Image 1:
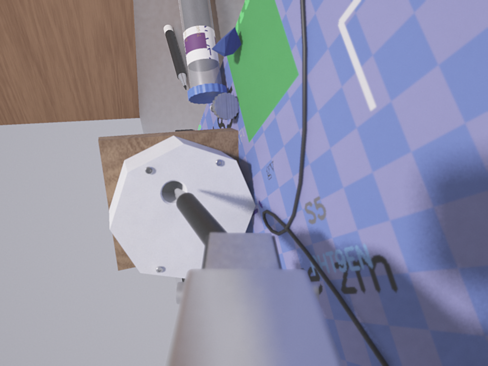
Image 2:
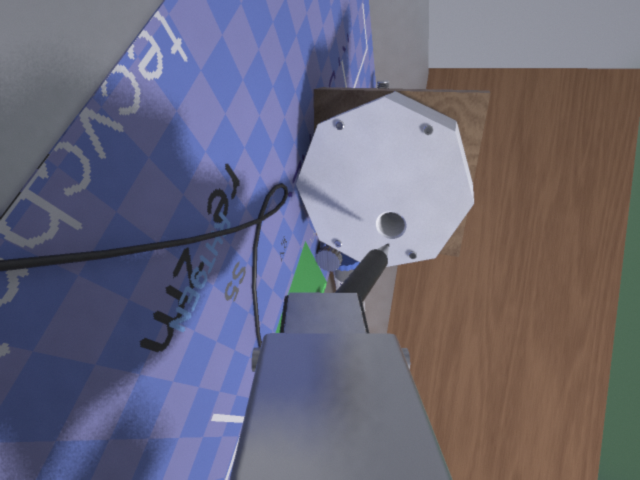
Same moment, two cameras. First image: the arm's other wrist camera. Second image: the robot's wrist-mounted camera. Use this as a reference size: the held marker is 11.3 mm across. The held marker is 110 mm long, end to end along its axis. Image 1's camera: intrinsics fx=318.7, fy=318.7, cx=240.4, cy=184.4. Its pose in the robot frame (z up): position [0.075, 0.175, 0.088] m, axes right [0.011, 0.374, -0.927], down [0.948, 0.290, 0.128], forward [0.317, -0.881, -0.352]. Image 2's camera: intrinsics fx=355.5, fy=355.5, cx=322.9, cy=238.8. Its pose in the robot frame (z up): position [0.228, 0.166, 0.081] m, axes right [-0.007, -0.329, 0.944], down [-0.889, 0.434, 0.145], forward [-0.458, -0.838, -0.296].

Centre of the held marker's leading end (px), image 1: (174, 187)
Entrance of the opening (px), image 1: (173, 192)
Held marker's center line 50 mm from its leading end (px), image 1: (205, 226)
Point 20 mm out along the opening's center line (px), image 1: (180, 203)
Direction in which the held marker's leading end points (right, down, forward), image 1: [-0.46, -0.35, 0.81]
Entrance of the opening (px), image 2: (390, 225)
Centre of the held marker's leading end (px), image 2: (388, 244)
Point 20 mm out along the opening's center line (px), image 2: (384, 240)
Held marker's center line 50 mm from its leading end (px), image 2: (357, 286)
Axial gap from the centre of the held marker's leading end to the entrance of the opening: 10.2 mm
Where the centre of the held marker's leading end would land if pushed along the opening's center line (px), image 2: (391, 236)
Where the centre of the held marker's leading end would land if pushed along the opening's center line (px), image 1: (171, 182)
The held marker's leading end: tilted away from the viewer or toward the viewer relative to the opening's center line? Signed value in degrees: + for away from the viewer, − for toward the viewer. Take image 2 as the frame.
3
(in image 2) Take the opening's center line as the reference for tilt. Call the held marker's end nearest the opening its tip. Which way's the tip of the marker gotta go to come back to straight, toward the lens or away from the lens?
Toward
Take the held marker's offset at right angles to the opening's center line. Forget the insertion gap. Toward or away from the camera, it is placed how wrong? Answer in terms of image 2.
Too far away from the camera
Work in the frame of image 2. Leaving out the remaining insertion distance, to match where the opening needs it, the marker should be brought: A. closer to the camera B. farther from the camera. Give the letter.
A
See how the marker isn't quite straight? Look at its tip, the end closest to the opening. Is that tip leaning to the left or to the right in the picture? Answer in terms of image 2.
Right
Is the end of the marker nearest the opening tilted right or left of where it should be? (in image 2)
right
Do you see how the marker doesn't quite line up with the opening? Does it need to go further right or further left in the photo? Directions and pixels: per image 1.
It needs to go further right.
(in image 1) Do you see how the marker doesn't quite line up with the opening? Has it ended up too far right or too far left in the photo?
It's ended up too far left.
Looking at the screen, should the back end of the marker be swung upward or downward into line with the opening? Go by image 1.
upward
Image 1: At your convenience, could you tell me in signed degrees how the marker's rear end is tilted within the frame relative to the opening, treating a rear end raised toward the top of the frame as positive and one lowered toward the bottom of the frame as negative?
-5°
